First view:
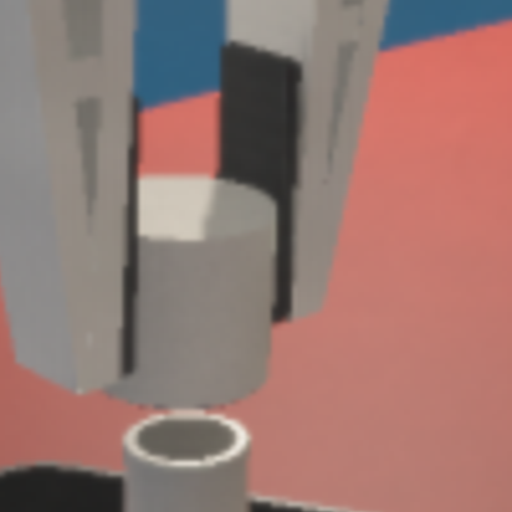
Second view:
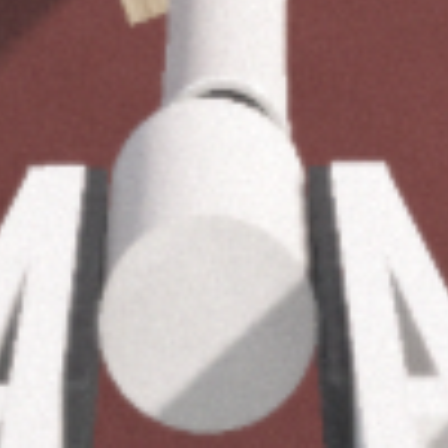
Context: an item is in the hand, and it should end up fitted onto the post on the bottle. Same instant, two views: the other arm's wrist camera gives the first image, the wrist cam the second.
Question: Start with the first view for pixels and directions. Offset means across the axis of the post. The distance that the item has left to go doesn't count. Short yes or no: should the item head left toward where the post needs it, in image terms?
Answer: No

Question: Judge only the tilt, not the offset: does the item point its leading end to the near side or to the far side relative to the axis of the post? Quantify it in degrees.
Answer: far side, 0.6°

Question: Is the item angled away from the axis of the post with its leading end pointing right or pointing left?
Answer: left
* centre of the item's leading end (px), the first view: (176, 371)
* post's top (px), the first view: (186, 438)
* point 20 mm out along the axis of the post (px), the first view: (183, 244)
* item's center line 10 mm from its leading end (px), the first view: (179, 273)
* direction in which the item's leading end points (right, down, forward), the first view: [-0.03, 0.92, 0.38]
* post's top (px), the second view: (223, 143)
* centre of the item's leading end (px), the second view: (207, 193)
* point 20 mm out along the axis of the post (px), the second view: (221, 279)
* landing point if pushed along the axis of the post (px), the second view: (209, 146)
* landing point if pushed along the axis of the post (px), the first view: (178, 443)
